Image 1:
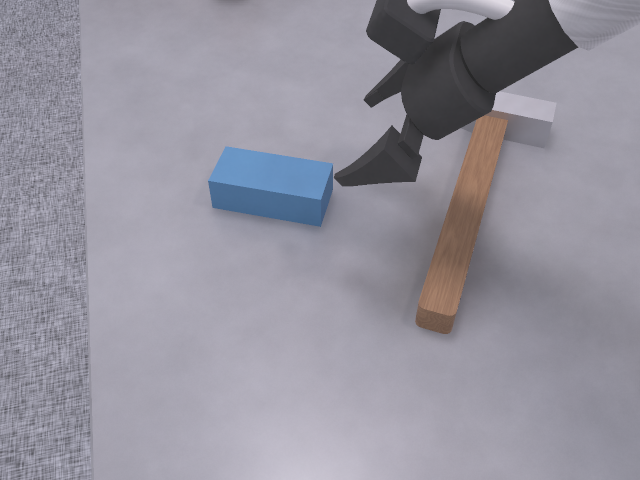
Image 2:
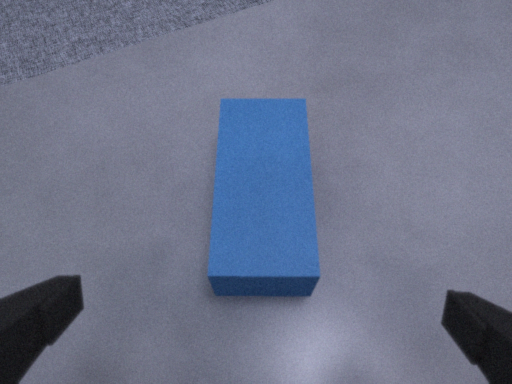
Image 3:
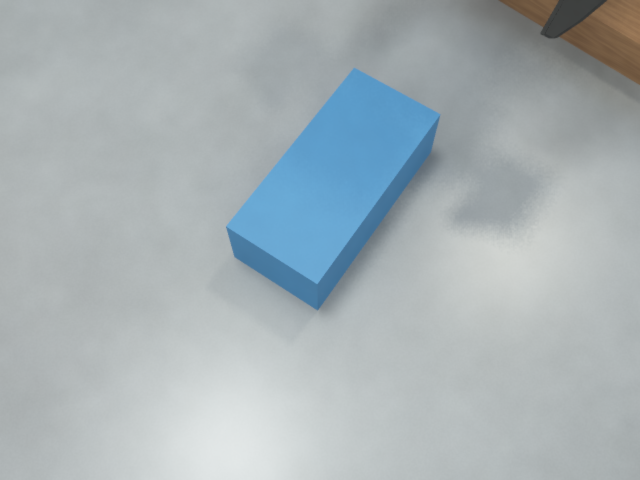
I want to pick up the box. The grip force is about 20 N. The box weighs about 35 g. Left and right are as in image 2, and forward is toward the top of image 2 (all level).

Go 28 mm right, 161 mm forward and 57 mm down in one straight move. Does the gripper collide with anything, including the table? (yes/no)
no
